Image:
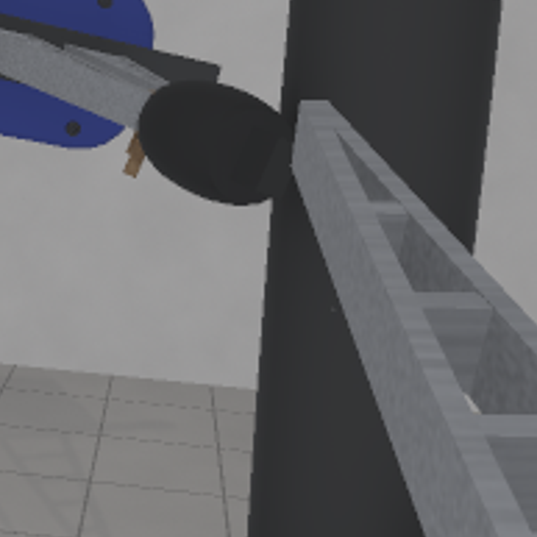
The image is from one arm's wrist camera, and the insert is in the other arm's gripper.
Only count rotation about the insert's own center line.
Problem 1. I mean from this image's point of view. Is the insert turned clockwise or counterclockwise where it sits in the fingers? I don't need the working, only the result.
clockwise
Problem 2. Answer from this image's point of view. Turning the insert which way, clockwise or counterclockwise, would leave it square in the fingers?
counterclockwise
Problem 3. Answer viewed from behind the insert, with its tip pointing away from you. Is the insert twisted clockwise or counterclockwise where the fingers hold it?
counterclockwise
